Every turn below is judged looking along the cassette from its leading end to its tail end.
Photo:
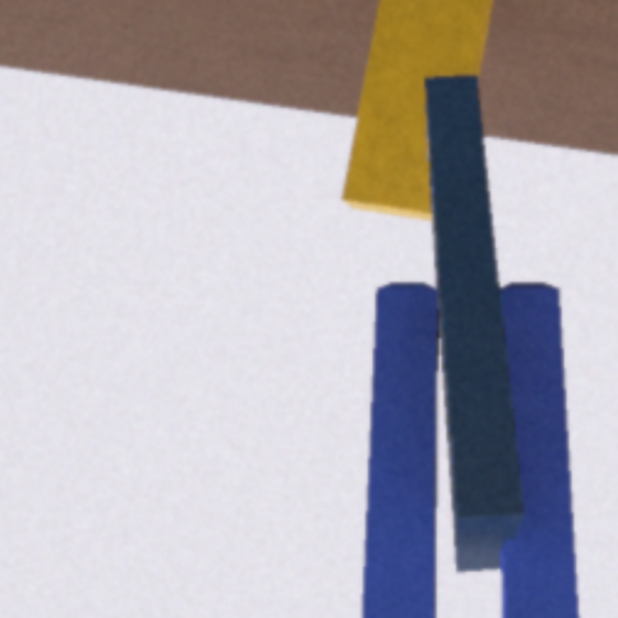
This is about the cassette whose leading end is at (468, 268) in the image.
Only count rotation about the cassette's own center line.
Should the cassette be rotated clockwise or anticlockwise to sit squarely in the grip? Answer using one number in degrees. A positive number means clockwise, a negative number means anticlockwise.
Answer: 4

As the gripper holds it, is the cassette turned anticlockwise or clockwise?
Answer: Anticlockwise

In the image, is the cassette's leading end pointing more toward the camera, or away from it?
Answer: Toward
